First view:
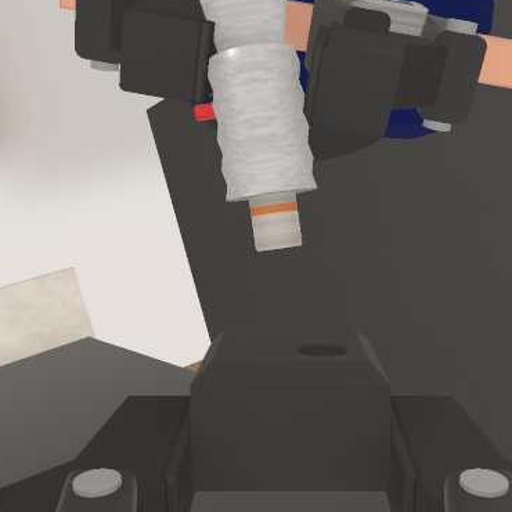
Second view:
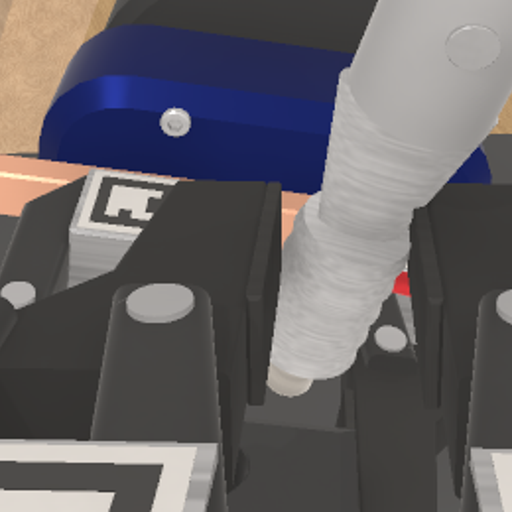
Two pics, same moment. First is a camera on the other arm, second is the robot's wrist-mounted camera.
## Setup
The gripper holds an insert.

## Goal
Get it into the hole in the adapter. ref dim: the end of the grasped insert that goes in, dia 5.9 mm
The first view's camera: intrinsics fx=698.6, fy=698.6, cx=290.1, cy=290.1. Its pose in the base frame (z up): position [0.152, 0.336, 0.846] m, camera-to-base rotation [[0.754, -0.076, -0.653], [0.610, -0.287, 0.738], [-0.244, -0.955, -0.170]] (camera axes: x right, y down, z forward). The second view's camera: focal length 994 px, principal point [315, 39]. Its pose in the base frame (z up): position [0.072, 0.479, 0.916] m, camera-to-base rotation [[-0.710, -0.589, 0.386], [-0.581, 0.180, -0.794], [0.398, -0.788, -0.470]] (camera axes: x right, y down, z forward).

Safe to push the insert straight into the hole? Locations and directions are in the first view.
Not yet. Tilt the insert's rear end 8° to the right and 4° nearer to the camera, pivoting on its tip. Shift the insert 5.6 mm to the right and 2.4 mm further from the camera. Then guide it straight in.
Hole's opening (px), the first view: [322, 350]
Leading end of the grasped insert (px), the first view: [279, 248]
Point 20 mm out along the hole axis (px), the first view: [323, 197]
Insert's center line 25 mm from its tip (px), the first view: [250, 47]
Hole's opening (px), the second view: [218, 463]
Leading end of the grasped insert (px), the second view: [286, 373]
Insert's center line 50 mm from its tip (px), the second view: [463, 8]
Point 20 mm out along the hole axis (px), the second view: [240, 344]
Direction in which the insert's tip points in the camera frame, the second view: [-0.30, 0.77, 0.57]
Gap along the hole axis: 13.7 mm
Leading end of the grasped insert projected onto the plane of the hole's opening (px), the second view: [268, 451]
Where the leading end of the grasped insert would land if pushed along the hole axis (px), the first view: [279, 354]
